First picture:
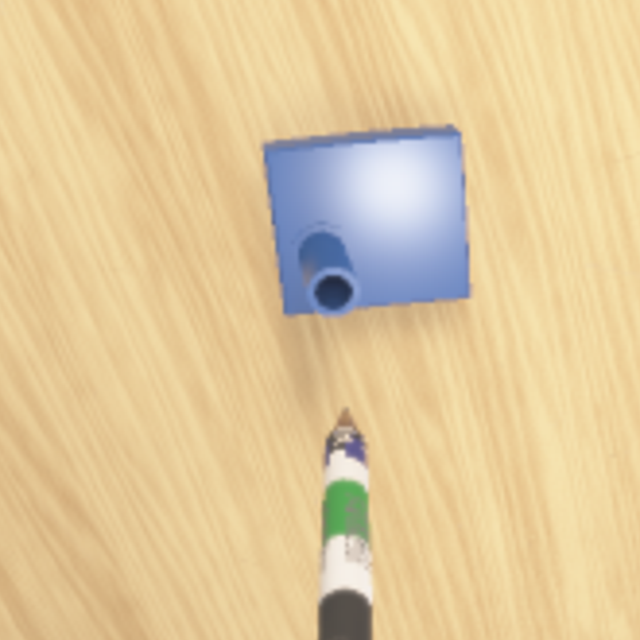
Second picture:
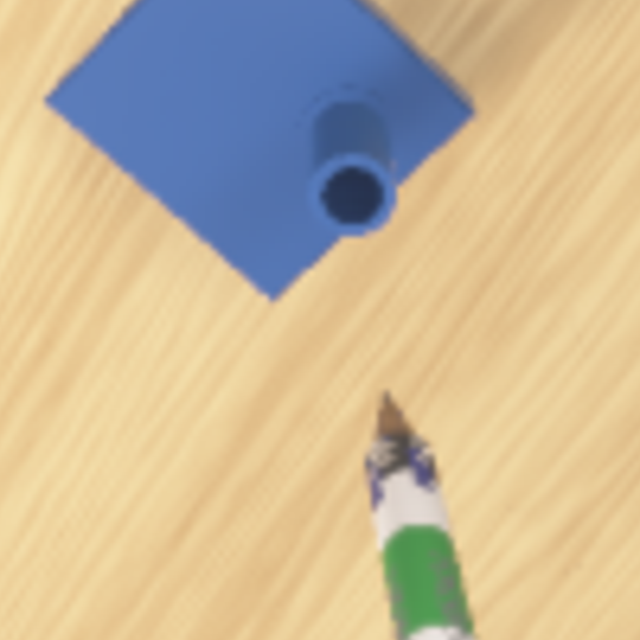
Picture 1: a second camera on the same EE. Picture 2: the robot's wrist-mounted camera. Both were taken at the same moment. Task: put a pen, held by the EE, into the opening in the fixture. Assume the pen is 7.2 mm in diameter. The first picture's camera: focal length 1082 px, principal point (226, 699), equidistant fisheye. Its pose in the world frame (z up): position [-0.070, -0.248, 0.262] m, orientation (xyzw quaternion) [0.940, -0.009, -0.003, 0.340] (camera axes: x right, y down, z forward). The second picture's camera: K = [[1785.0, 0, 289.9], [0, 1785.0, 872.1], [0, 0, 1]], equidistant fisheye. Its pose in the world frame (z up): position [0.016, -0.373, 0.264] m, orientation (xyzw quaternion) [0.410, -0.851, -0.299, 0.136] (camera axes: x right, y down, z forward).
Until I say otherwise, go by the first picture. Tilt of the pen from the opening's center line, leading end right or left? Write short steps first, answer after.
Leading end at (345, 408)
50 mm back along its center line: (345, 551)
If it were straight, that would be at (378, 550)
The difference has a component of 31.6 px left
At about 6.89 px/mm, that's 31.6 / 6.89 = 4.6 mm
Its tail end leans asin(4.6 / 50) = 5° that way, so its leading end points right
Answer: right

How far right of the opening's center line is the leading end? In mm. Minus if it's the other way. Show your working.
Leading end at (345, 408), opening at (333, 292)
Gap along the axis ≈ 67.9 mm
Pushed straight in, it lands at (317, 293)
Its miss has a component of 15.4 px left
Scale that way ≈ 4.17 px/mm
Offset = 15.4 / 4.17 = 3.7 mm
Answer: -3.7
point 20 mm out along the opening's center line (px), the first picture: (341, 320)
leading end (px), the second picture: (385, 393)
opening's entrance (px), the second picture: (352, 196)
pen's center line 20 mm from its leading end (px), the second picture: (403, 482)
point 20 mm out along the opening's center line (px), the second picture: (355, 237)
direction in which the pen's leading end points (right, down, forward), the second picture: [-0.05, -0.67, 0.74]
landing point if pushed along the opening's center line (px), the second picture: (370, 214)

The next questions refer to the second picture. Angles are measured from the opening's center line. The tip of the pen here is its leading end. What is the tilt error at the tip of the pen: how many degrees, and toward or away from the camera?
4° toward the camera

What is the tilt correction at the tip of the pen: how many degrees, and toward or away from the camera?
4° away from the camera

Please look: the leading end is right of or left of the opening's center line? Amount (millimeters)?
2.3 mm right

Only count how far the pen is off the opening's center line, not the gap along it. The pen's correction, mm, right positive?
-2.3 mm
